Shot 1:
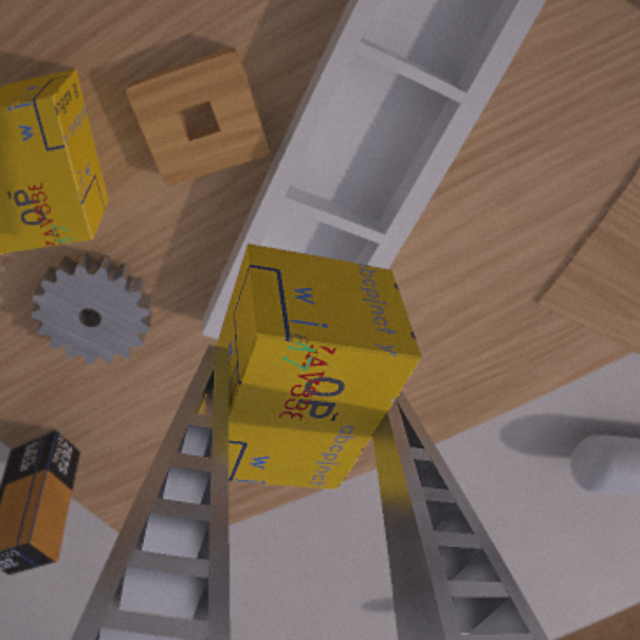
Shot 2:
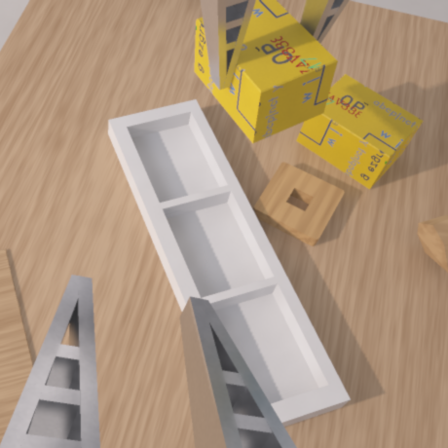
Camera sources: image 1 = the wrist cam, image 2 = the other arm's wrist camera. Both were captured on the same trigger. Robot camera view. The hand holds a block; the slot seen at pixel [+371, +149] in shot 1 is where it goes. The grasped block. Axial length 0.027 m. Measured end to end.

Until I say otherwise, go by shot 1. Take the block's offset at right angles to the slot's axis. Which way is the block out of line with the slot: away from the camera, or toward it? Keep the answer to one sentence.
It is out of line away from the camera.
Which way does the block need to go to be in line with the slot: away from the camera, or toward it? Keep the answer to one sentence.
It needs to go toward the camera.
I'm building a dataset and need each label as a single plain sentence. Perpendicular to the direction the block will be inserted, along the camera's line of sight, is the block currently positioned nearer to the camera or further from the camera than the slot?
It is positioned further from the camera.
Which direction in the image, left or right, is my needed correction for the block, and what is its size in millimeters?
Right, 32 mm
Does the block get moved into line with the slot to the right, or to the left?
right
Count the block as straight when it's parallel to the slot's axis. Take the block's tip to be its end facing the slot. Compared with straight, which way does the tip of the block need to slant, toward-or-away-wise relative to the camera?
Away from the camera
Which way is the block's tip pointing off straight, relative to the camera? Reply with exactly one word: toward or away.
toward
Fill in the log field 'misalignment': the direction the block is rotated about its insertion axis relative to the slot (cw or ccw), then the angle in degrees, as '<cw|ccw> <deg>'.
ccw 7
